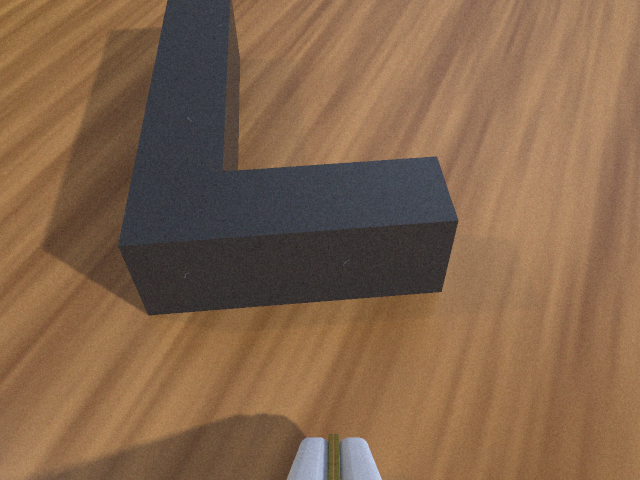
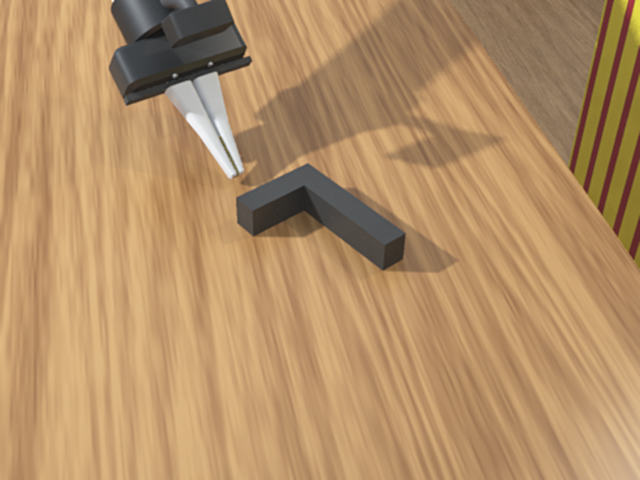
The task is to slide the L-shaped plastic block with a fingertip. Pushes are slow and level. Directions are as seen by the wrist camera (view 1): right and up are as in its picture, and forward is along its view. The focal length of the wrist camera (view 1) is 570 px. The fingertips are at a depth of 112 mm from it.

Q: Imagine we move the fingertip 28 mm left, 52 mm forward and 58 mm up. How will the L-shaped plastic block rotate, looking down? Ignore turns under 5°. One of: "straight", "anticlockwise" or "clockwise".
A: straight

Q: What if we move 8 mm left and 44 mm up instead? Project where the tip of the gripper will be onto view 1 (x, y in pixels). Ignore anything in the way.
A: [290, 229]

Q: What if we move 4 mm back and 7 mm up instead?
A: [334, 426]

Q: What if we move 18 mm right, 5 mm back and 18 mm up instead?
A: [429, 371]
